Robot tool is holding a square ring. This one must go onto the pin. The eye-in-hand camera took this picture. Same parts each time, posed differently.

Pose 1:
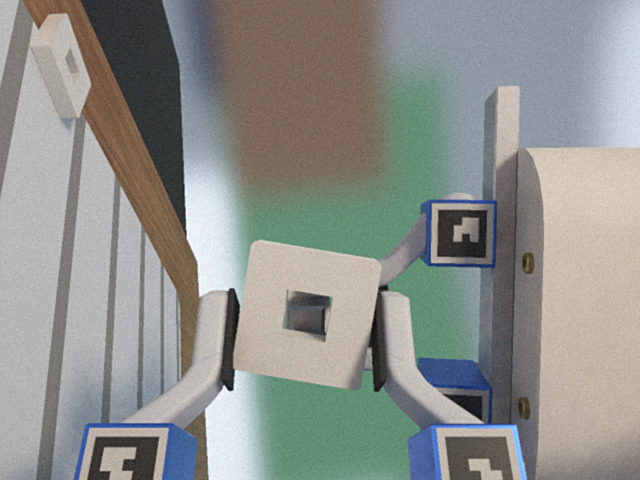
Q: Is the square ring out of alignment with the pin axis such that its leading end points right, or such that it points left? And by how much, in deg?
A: right, 2.4°

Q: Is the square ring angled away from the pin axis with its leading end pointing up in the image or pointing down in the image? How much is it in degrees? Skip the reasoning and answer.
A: 0.0°

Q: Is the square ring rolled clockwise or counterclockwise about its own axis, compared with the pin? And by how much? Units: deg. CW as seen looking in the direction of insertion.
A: clockwise, 8.7°

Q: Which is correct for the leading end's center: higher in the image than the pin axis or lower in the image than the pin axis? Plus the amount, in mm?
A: higher, 4.0 mm

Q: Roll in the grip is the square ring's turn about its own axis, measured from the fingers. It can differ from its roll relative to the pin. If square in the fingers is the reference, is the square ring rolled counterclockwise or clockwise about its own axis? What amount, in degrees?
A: clockwise, 8.7°

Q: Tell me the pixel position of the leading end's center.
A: (307, 310)

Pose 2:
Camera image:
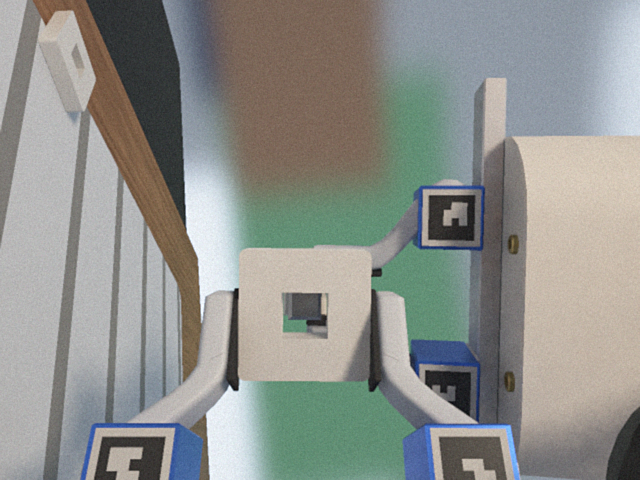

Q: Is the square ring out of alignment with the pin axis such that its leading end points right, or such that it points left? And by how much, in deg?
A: 0.0°

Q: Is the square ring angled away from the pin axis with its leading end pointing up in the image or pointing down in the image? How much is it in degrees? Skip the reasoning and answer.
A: 0.0°

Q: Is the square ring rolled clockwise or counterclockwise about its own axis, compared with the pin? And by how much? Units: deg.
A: 0.0°

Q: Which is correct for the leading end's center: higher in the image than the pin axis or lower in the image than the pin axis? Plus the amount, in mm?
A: 0.0 mm

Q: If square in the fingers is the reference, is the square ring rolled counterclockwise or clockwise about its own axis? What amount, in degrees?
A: 0.0°

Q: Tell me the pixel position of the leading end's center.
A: (304, 310)

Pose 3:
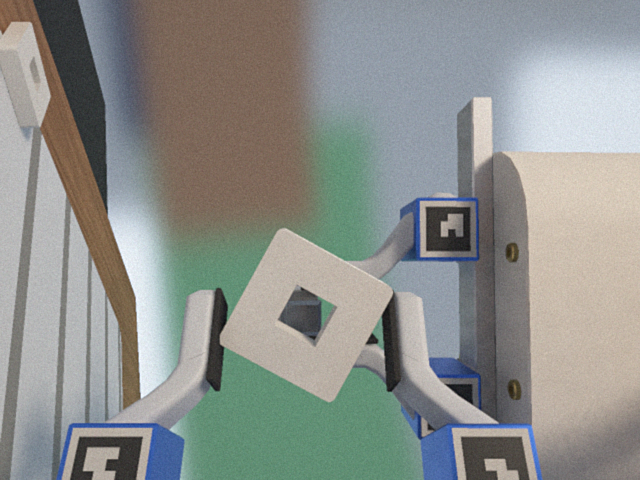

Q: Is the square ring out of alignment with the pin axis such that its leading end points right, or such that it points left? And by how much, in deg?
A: right, 8.2°

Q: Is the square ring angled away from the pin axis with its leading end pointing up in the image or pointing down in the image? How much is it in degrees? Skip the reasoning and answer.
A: up, 5.1°

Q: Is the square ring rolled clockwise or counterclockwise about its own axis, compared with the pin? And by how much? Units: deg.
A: clockwise, 28.2°

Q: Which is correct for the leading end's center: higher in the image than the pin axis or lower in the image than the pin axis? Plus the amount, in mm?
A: higher, 2.4 mm

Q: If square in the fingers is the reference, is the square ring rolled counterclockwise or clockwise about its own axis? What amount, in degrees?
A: clockwise, 28.2°

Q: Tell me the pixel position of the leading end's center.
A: (306, 310)

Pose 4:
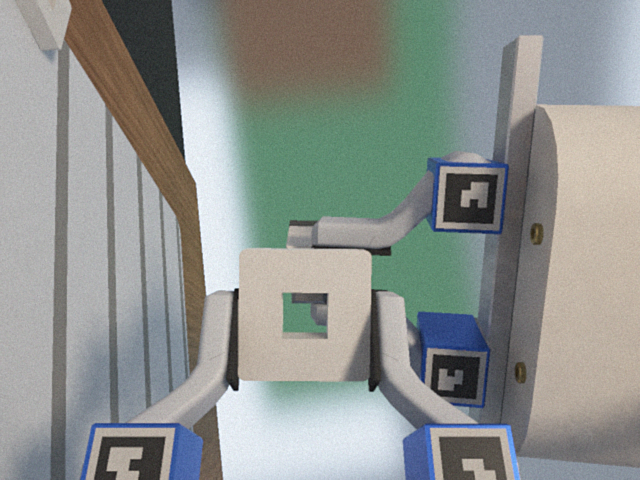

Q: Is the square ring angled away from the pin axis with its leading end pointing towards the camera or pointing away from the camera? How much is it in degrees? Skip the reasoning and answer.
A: away, 10.6°

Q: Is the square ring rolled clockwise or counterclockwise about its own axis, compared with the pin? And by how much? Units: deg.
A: 0.0°

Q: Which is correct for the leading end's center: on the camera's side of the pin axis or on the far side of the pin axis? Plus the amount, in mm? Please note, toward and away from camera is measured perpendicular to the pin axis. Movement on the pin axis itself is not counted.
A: far side, 4.5 mm

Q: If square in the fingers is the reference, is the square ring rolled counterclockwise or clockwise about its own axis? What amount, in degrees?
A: 0.0°

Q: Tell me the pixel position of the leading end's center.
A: (304, 310)

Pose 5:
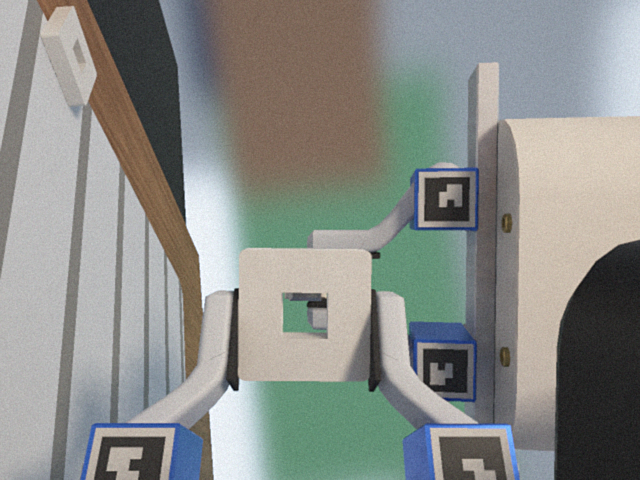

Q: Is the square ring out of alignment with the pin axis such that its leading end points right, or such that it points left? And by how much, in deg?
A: 0.0°

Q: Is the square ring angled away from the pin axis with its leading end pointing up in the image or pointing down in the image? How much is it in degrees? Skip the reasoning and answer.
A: 0.0°

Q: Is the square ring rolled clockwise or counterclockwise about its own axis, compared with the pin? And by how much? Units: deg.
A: clockwise, 0.7°

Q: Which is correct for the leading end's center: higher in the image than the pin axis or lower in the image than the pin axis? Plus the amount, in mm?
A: lower, 4.6 mm

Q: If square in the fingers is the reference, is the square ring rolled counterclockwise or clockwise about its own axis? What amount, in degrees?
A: 0.0°

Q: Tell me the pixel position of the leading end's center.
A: (304, 310)

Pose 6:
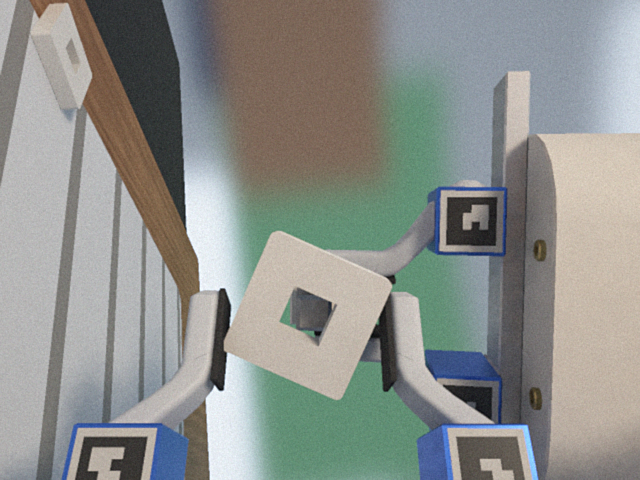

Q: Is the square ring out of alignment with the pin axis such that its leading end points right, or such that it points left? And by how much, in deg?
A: right, 2.1°

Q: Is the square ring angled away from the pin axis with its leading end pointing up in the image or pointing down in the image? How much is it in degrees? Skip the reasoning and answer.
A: up, 0.8°

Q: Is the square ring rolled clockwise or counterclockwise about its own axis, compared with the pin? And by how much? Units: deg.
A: clockwise, 23.2°

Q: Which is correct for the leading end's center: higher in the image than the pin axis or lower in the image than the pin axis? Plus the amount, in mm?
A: higher, 1.0 mm

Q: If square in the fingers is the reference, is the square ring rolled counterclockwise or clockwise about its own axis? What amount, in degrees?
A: clockwise, 23.2°

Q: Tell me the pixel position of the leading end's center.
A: (307, 310)

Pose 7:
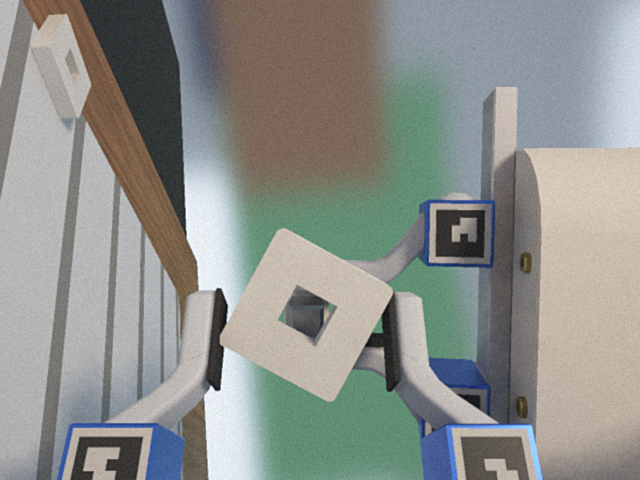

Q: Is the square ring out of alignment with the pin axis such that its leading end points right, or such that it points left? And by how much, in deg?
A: 0.0°

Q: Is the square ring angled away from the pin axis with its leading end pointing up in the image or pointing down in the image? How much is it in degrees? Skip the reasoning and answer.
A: 0.0°

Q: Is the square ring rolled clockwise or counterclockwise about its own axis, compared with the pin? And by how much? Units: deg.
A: clockwise, 27.9°

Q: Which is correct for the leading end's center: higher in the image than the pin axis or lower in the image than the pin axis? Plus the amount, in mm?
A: higher, 4.0 mm

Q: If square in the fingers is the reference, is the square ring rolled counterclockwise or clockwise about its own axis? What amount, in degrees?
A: clockwise, 27.9°

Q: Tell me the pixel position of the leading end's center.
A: (306, 310)

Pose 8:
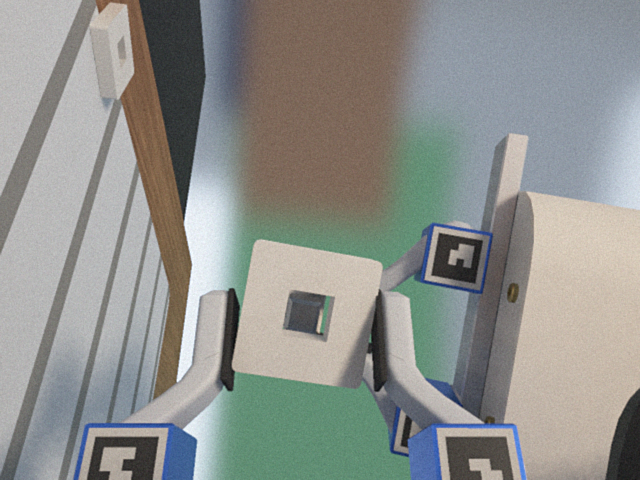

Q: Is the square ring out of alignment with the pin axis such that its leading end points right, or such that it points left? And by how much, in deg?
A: left, 4.5°

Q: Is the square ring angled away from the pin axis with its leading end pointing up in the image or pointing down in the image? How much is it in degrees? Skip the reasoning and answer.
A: up, 3.1°

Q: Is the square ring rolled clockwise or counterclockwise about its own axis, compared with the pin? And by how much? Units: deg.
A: counterclockwise, 0.4°

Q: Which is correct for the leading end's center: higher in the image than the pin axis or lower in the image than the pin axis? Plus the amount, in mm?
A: higher, 3.2 mm

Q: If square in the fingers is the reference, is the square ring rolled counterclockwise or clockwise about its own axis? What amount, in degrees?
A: clockwise, 9.7°

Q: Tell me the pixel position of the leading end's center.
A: (305, 310)
